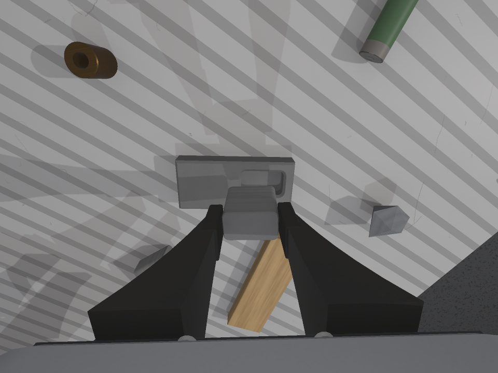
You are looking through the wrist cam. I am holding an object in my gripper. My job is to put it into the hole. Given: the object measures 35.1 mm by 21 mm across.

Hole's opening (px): (262, 184)
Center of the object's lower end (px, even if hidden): (251, 198)
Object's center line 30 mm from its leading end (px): (250, 220)
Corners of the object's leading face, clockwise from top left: (228, 187), (274, 186), (274, 209), (230, 209)
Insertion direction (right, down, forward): [-0.02, -0.39, 0.92]
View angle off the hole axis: 23°
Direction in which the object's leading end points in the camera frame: [0.04, -0.43, 0.90]
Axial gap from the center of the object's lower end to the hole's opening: 24.4 mm
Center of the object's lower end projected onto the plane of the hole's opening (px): (250, 185)
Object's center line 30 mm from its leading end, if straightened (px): (253, 218)
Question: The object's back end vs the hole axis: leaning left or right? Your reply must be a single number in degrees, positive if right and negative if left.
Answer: -4
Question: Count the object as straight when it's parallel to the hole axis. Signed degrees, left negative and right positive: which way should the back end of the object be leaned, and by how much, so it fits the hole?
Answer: +4°
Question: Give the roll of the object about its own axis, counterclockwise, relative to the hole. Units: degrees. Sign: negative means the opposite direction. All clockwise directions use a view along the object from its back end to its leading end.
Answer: 4
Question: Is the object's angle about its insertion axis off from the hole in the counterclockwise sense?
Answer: Yes.
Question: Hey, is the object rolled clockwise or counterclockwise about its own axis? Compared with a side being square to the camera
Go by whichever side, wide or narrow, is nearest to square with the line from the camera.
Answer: Counterclockwise
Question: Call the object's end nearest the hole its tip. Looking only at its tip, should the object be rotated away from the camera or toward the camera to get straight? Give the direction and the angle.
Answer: Away from the camera, 2°
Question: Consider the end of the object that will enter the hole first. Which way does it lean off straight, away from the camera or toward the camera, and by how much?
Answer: Toward the camera, 2°
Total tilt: 5°
